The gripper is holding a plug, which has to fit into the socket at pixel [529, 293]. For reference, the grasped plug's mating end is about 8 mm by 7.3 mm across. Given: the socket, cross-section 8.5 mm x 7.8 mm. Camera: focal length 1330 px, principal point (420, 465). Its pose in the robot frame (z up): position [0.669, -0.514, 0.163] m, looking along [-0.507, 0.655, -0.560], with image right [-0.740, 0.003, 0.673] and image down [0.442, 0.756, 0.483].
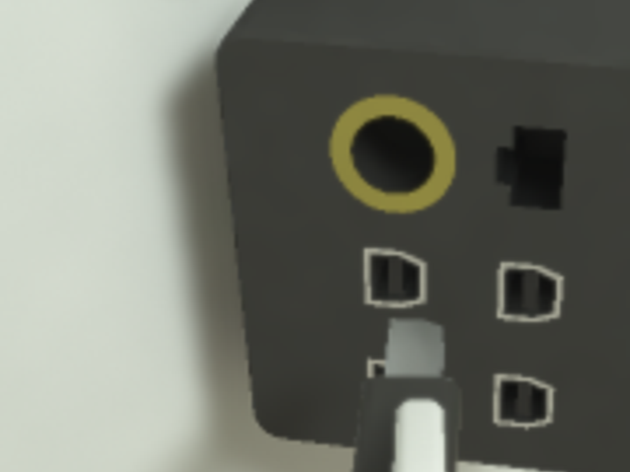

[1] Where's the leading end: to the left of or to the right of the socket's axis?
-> left
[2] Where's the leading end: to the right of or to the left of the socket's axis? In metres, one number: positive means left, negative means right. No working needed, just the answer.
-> +0.0138
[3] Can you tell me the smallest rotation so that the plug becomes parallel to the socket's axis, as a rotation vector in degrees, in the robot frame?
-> [5, 8, -7]
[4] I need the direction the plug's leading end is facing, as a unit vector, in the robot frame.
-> [-0.71, -0.16, -0.69]
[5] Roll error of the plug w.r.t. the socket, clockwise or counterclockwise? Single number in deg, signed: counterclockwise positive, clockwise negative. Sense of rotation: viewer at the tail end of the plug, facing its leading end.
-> 0.0
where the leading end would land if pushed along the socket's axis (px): (437, 279)
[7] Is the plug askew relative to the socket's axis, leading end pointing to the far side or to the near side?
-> near side
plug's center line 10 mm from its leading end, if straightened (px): (403, 381)
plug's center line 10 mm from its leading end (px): (412, 390)
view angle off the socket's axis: 33.8°
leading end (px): (417, 338)
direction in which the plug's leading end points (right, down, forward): [0.06, -0.77, 0.64]
